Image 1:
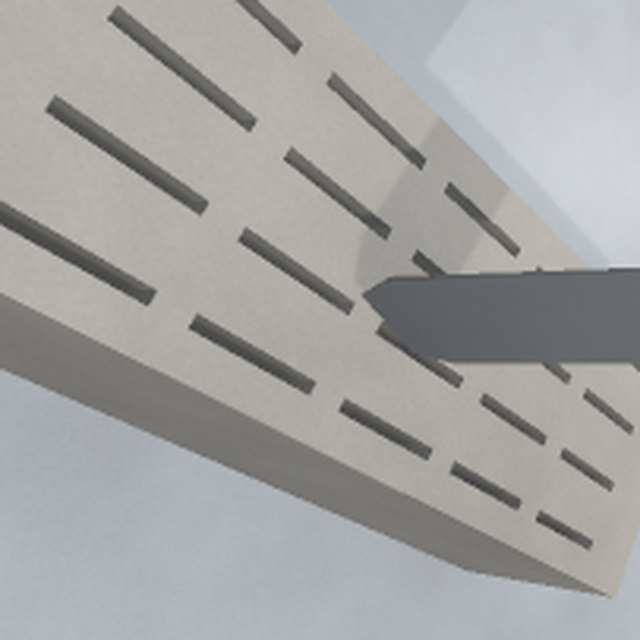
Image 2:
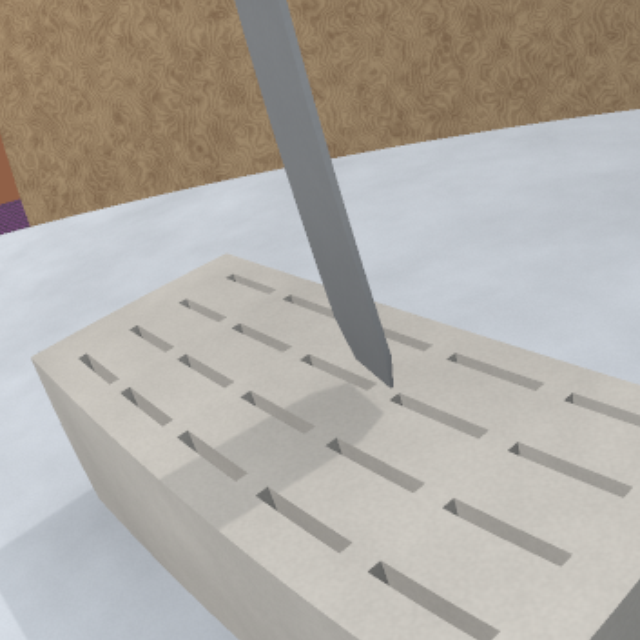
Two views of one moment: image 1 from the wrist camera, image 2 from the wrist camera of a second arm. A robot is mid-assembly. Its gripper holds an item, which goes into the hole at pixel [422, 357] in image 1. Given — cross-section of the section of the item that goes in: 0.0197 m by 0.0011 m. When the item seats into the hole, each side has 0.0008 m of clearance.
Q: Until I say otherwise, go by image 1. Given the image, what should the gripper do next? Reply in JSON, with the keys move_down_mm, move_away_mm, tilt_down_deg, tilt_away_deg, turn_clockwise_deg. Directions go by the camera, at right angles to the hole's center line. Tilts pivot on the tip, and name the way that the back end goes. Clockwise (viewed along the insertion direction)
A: {"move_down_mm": 5.5, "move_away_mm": 11.0, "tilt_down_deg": 4, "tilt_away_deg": -2, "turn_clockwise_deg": -14}
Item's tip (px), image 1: (388, 323)
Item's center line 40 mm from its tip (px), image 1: (586, 319)
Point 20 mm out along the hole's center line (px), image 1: (508, 364)
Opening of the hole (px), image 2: (336, 371)
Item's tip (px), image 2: (373, 372)
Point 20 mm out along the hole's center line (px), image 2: (311, 278)
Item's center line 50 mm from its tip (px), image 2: (288, 106)
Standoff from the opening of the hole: 3.8 mm
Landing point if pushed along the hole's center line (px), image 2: (378, 389)
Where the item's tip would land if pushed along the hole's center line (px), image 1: (371, 322)
